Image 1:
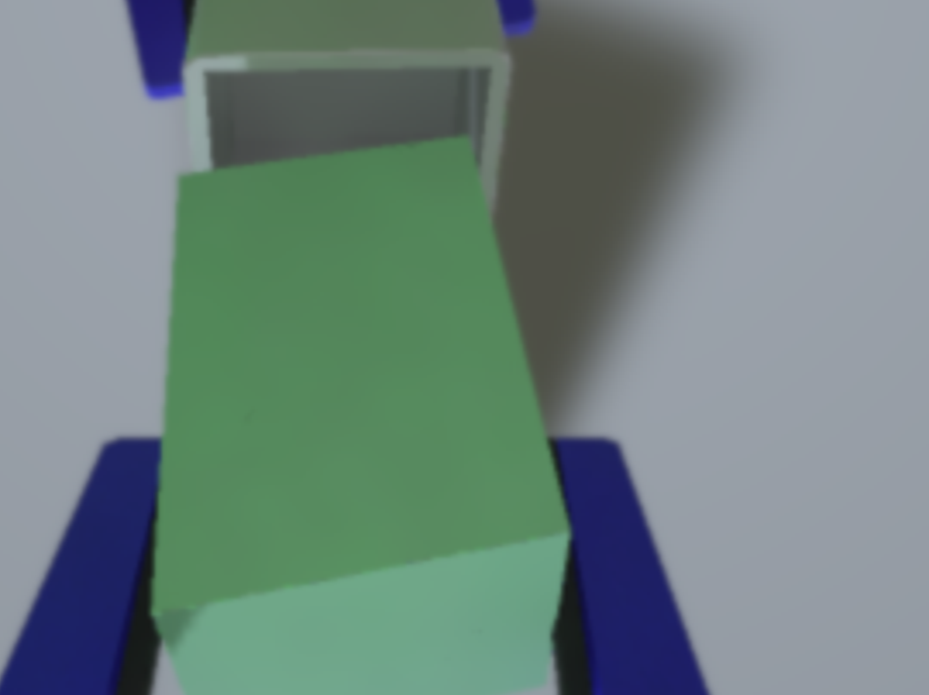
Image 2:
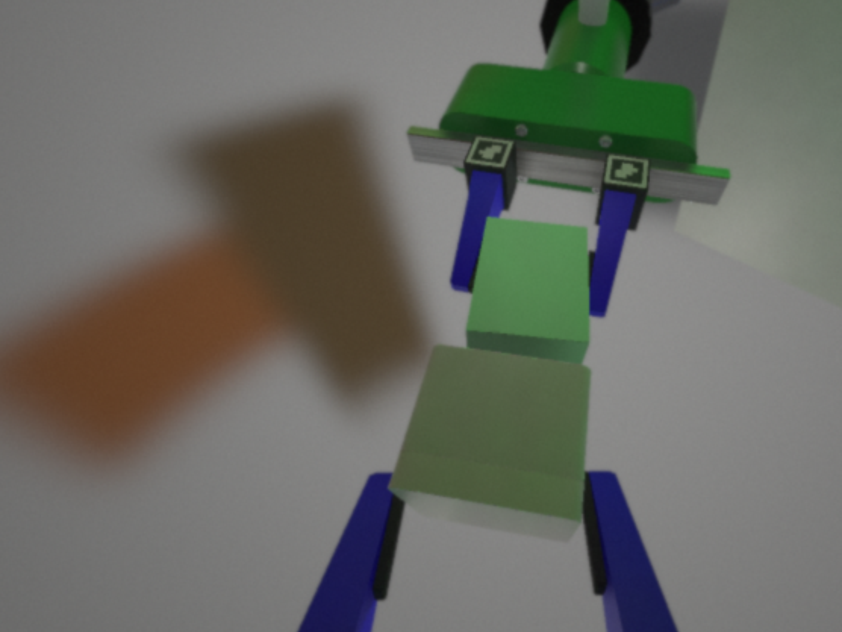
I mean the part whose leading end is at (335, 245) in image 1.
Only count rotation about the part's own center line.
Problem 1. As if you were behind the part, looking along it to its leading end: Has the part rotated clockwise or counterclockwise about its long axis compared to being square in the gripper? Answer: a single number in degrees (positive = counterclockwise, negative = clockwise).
4
